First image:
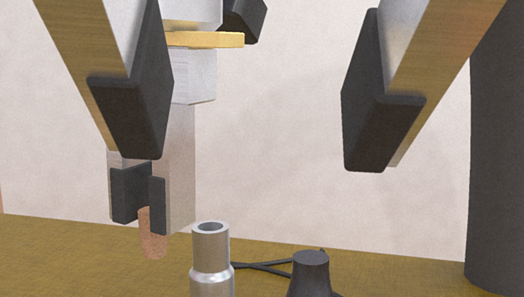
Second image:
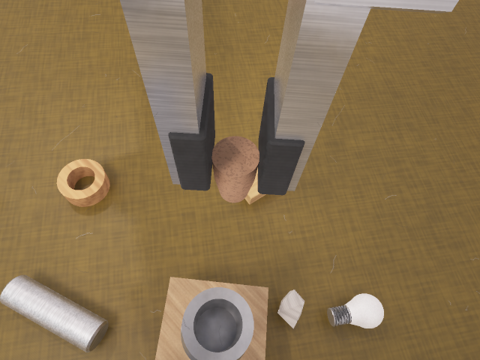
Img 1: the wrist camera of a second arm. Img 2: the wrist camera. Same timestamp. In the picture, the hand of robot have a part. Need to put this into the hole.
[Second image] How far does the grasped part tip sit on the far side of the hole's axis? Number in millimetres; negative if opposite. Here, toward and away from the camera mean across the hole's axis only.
44.4

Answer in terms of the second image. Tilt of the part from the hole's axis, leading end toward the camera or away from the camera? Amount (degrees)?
Toward, 1°

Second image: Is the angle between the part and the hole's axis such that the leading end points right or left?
Right

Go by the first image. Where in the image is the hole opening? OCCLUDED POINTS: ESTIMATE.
(210, 226)

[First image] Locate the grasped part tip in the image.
(154, 254)

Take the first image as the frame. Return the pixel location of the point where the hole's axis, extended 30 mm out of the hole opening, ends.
(209, 174)

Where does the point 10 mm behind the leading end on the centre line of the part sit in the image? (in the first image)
(154, 235)

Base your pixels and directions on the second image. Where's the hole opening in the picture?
(218, 324)

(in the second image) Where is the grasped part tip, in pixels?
(233, 189)

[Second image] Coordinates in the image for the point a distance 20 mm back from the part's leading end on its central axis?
(235, 159)

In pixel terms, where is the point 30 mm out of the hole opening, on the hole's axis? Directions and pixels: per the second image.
(222, 314)

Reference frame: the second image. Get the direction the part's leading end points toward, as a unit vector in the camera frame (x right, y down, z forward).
[-0.04, 0.48, 0.87]

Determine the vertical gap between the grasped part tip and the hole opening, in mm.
0.4 mm

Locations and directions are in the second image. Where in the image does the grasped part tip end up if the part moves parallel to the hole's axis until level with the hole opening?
(233, 190)

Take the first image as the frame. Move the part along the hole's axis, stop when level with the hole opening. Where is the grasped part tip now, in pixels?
(154, 255)
